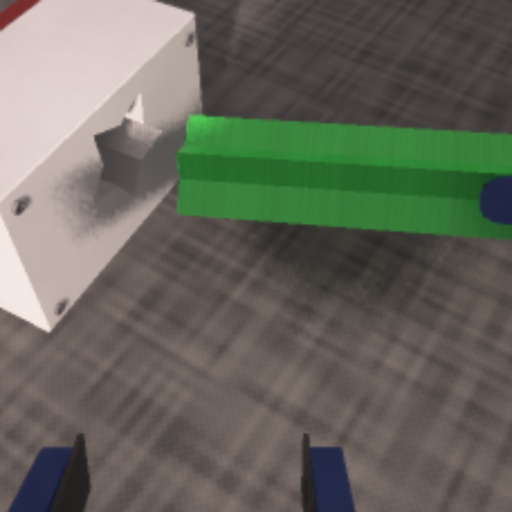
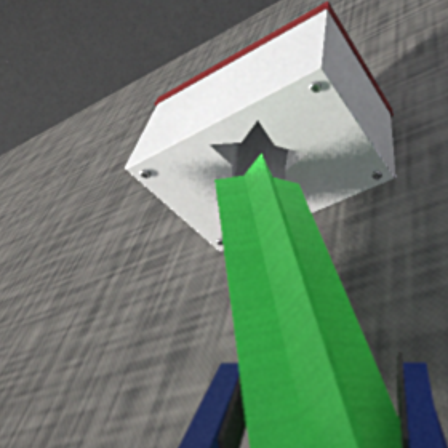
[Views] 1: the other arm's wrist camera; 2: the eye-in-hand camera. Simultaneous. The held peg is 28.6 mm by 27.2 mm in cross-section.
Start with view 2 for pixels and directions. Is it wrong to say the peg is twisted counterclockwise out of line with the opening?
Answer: Yes
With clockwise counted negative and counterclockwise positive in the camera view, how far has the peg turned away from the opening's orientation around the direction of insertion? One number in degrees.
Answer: -7°
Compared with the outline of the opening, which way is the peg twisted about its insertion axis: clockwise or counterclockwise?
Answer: It's twisted clockwise.
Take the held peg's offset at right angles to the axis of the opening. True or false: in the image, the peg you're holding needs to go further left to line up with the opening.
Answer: True
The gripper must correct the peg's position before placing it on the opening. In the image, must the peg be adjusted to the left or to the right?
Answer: To the left
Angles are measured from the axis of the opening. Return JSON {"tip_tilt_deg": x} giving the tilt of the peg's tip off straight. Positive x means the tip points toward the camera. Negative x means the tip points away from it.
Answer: {"tip_tilt_deg": -17}
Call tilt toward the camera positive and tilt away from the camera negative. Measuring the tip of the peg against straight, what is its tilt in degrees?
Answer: -17°
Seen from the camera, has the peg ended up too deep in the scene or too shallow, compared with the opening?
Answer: Too shallow
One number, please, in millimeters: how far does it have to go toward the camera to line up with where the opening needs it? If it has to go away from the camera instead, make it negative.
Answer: -2 mm
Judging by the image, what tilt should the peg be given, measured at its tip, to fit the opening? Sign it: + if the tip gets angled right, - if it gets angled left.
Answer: 12°
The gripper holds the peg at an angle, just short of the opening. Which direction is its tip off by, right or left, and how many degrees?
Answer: Left, 12 degrees
